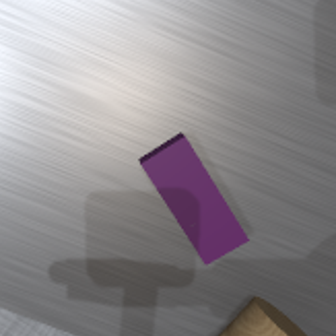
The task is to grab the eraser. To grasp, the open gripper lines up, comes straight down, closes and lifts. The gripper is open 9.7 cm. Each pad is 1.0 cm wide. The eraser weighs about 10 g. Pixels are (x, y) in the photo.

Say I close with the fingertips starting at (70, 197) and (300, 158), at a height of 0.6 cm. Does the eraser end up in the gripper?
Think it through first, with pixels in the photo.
Way in: clear.
The fingers overlap it by 0.5 cm from their tips.
Width at the pads: 2.3 cm
Once gripped, the pads press on it about 20° from head-on.
Weight: about 10 g
Center of mass: (193, 199), 1.1 cm horizontally from the middle of where it's gripped
The pads can hold that.
Answer: Yes
